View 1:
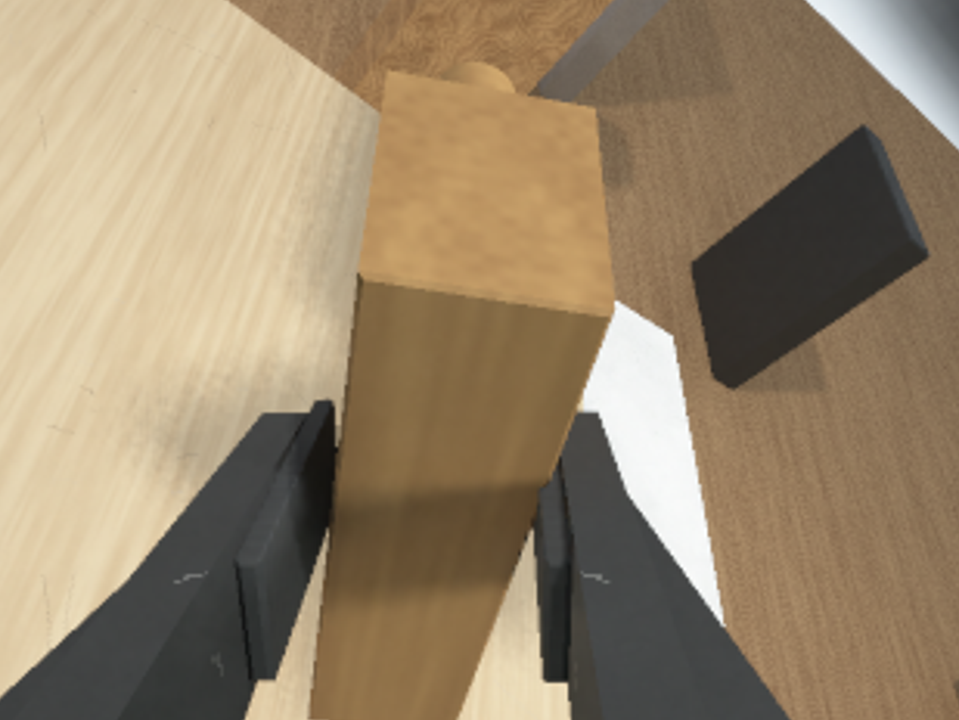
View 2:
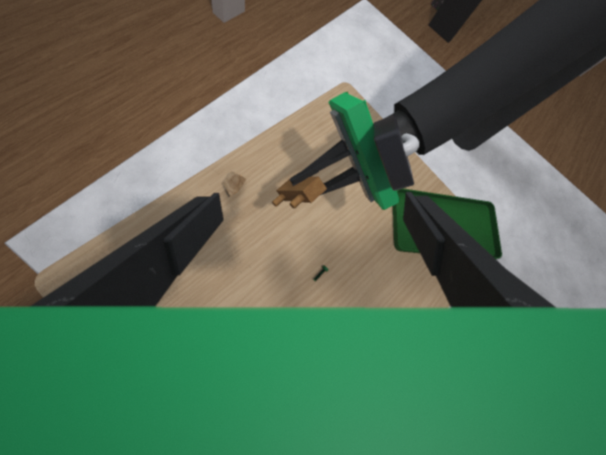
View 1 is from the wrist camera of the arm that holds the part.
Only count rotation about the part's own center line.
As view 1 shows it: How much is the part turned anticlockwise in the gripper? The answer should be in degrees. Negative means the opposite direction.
-11
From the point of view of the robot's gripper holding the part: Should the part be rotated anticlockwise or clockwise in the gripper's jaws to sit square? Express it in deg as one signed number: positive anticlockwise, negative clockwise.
11
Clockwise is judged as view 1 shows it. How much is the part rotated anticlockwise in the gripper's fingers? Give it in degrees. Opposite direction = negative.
-11
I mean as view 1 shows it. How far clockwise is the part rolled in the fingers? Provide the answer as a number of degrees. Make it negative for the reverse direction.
11
